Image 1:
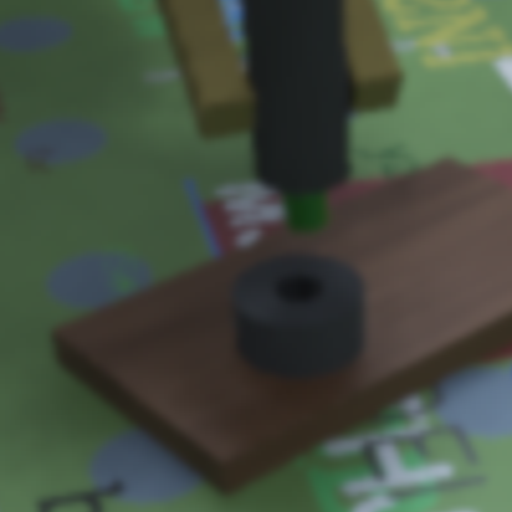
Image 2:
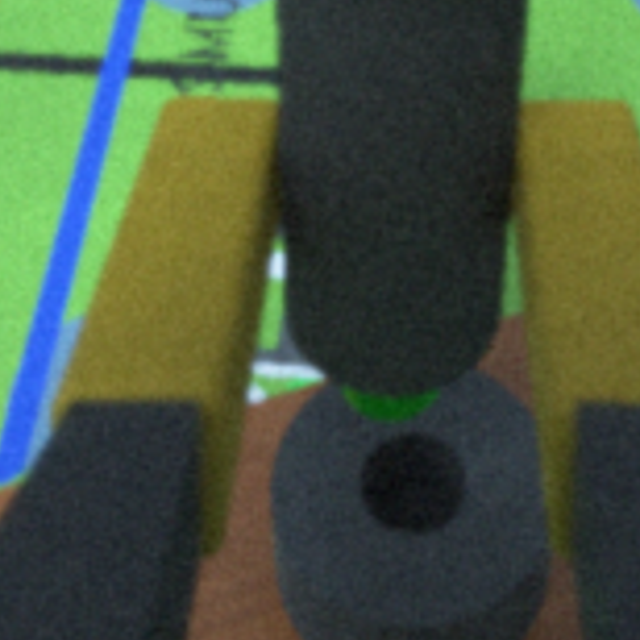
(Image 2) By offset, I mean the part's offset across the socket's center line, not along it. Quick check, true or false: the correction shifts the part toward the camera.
True
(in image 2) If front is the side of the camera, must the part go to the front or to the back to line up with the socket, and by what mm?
To the front, 0.8 mm.
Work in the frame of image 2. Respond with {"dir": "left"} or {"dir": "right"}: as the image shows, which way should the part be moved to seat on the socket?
{"dir": "right"}
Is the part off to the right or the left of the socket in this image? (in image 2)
The left
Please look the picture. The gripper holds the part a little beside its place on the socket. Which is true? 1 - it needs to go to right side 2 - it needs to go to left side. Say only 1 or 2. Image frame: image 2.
1
